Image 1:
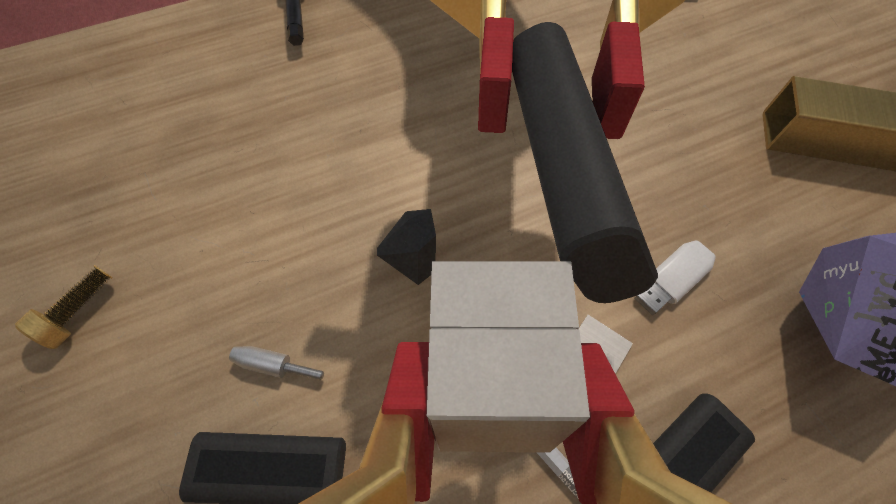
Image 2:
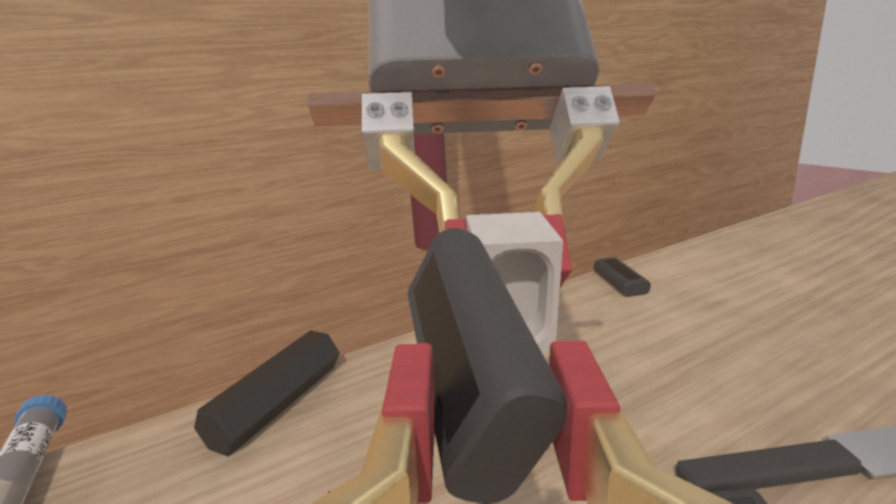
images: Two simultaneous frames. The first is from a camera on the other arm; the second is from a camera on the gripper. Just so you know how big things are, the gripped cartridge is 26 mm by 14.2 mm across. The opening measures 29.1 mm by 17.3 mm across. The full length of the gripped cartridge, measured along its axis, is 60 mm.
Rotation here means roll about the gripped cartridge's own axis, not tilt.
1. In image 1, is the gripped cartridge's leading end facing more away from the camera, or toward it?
toward
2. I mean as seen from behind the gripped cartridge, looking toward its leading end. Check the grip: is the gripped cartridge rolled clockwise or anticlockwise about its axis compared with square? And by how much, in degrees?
clockwise, 28°
